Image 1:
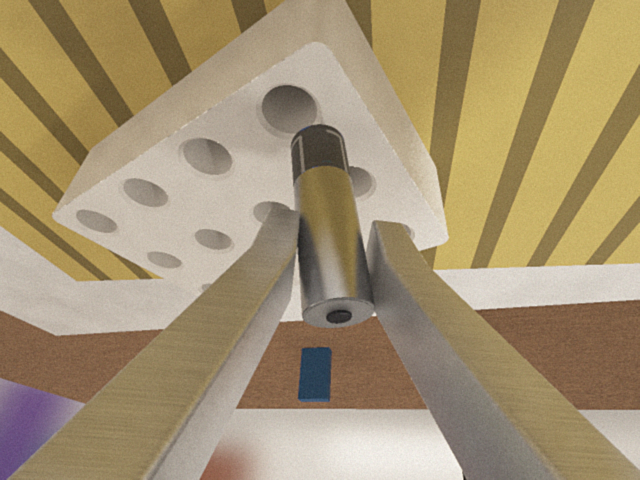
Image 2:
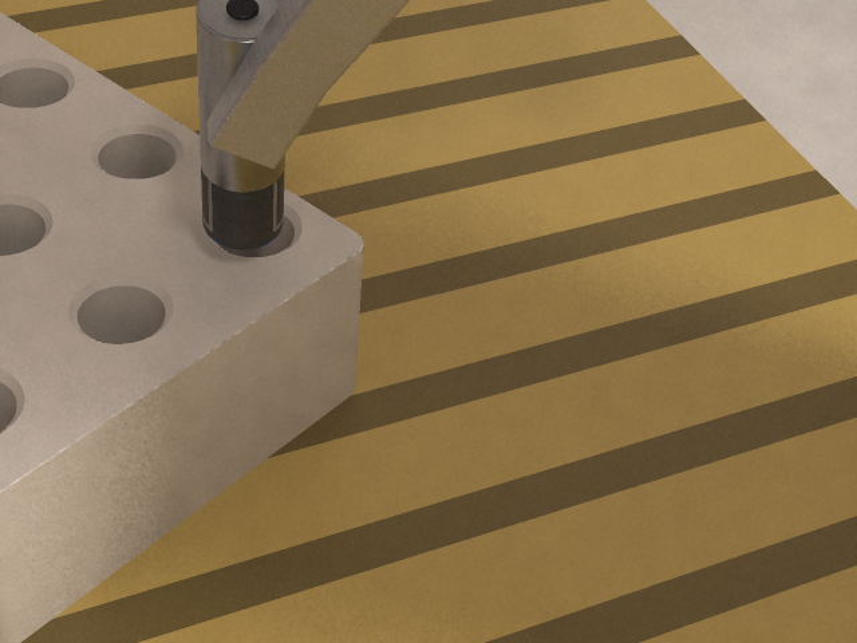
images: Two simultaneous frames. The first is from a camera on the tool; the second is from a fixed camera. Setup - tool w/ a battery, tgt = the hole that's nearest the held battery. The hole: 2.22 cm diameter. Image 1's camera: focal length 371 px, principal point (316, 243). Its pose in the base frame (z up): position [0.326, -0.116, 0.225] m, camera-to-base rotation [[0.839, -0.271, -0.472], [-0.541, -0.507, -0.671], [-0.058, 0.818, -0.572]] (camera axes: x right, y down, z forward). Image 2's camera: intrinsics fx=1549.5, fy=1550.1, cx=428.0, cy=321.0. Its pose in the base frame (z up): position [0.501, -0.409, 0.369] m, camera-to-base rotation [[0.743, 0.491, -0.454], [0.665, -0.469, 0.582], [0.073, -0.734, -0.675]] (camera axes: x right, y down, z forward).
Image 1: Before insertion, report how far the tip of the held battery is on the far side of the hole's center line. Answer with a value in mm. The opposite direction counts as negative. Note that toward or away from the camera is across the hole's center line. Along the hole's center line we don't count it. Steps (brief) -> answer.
Image 1: tip at (317, 145), hole at (289, 113)
Image 2: tip at (243, 220), hole at (254, 226)
Let g be the gap along the axis, d the offset away from image 1's camera, and s the offset to the right in image 1
s ≈ 12.6 mm
In image 1 it looks 9.4 mm out along the axis: 0.59 g + 0.8 d - 0.05 s = 9.4
In image 2 it looks 1.4 mm out along the axis: 0.77 g - 0.03 d - 0.63 s = 1.4
Solving: g = 12.3 mm, d = 3.5 mm
Answer: 3.5

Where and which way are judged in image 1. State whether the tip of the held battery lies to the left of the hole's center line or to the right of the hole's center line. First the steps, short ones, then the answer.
Tip at (317, 145), hole at (289, 113)
Gap along the axis ≈ 12.2 mm
Pushed straight in, it lands at (319, 125)
Its miss has a component of 31.6 px right
Scale that way ≈ 2.5 px/mm
Offset = 31.6 / 2.5 = 12.6 mm
Answer: Right

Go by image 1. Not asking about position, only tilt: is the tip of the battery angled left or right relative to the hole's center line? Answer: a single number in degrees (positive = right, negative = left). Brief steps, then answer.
Tip at (317, 145)
50 mm back along its center line: (331, 254)
If it were straight, that would be at (308, 253)
The difference has a component of 22.9 px right
At about 3.2 px/mm, that's 22.9 / 3.2 = 7.2 mm
Its back end leans asin(7.2 / 50) = 8° that way, so its tip points left
Answer: -8
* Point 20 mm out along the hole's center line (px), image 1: (283, 147)
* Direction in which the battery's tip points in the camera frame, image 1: [-0.08, -0.83, 0.55]
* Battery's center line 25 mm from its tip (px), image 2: (242, 152)
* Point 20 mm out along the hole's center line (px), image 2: (253, 167)
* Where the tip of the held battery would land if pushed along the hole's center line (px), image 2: (243, 256)

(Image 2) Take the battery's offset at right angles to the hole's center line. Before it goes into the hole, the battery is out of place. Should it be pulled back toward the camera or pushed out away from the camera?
Pushed out

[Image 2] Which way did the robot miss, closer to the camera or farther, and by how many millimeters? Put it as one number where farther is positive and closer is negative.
-12.8 mm
